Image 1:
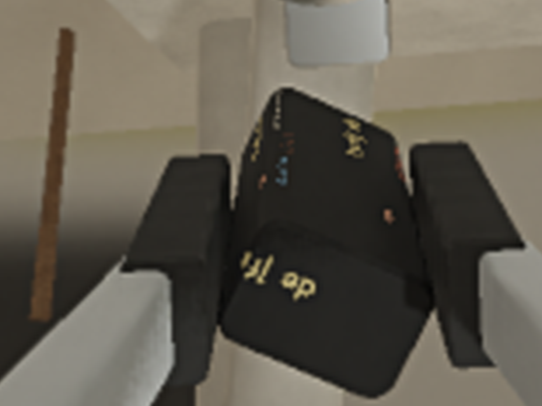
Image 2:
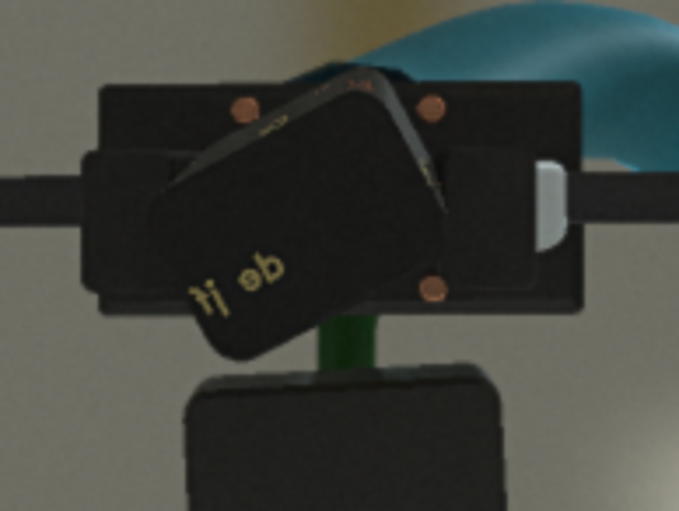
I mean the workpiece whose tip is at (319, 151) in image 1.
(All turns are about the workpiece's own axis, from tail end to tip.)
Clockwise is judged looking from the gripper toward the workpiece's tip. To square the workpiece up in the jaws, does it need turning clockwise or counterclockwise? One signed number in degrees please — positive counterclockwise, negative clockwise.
28.0

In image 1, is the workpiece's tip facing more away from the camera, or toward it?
away
